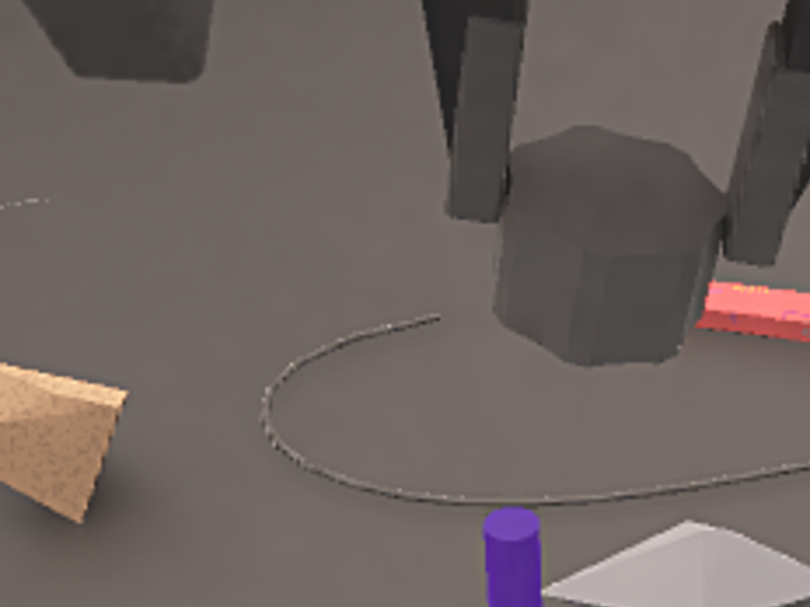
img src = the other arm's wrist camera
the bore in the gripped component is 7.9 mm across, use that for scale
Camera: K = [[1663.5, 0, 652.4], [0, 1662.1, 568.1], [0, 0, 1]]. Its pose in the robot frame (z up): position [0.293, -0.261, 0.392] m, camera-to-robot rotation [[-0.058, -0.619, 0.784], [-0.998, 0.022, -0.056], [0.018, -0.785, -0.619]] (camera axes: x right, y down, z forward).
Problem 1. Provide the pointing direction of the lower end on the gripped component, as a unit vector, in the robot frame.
[0.14, 0.15, -0.98]
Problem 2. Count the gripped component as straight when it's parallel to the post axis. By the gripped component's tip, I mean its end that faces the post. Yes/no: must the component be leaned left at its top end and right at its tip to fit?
yes
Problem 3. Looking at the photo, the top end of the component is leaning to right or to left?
right
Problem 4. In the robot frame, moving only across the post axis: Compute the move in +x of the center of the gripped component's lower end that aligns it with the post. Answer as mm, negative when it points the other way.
-17.7
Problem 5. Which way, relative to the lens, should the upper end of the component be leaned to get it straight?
Away from the lens
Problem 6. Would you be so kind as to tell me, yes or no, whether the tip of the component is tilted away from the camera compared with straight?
Yes
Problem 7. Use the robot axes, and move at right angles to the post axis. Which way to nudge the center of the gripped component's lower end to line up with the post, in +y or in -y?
+y
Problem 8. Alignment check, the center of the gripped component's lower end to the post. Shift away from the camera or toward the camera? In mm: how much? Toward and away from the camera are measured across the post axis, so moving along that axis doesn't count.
17.7 mm toward
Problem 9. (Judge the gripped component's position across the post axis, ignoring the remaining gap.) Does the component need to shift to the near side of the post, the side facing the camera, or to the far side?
near
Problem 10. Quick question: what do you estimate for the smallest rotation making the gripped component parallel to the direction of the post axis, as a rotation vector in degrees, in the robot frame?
[-9, 8, 0]
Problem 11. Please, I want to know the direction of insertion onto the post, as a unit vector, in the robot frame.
[0.00, 0.00, -1.00]
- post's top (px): [511, 523]
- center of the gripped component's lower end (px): [594, 300]
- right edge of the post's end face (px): [539, 523]
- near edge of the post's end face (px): [511, 540]
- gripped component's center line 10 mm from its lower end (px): [606, 239]
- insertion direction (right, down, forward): [-0.02, 0.79, 0.62]
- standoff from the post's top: 24.3 mm
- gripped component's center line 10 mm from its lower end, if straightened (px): [594, 233]
